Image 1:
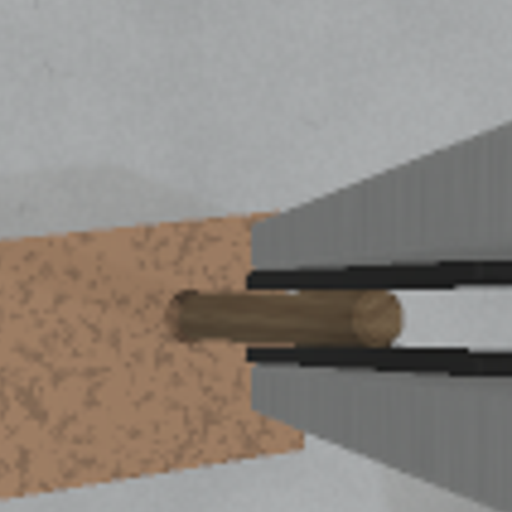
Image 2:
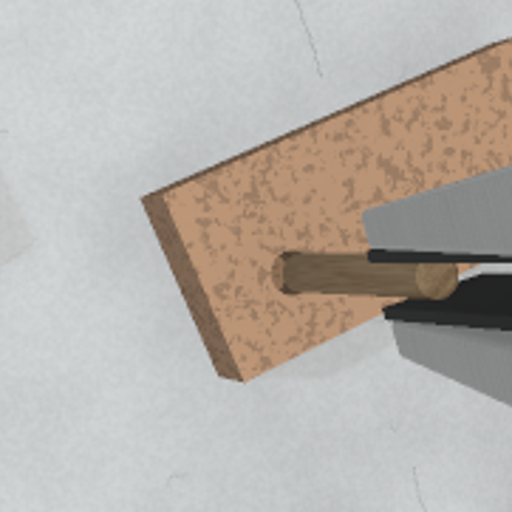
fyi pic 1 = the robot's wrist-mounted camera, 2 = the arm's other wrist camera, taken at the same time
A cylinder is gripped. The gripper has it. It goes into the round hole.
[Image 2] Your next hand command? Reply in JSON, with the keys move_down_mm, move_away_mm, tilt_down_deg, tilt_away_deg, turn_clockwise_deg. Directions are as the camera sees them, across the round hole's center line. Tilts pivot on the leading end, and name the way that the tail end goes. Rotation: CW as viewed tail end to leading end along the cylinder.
{"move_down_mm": 0.0, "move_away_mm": 0.0, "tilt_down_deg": 0, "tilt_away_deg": 0, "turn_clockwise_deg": 0}

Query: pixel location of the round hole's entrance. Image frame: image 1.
[190, 316]

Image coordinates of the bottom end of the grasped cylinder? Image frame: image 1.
[198, 316]

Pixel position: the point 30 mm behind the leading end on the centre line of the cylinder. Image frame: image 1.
[330, 317]

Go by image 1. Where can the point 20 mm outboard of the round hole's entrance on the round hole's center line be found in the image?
[271, 317]

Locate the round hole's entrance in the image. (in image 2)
[292, 273]

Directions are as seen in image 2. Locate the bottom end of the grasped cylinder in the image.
[298, 273]

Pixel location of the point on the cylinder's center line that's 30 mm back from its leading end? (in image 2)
[400, 274]

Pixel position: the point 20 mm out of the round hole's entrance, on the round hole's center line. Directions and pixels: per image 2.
[354, 274]

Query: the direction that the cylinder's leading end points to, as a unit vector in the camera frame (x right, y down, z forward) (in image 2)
[-0.41, -0.04, 0.91]

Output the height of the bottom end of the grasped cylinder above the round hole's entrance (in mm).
2.3 mm

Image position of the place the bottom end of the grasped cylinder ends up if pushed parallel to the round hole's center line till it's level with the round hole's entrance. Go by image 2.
[292, 273]

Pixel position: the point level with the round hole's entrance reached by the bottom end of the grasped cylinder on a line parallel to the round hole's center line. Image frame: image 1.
[190, 316]

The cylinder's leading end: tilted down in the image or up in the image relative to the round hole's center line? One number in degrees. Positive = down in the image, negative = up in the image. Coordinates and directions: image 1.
0
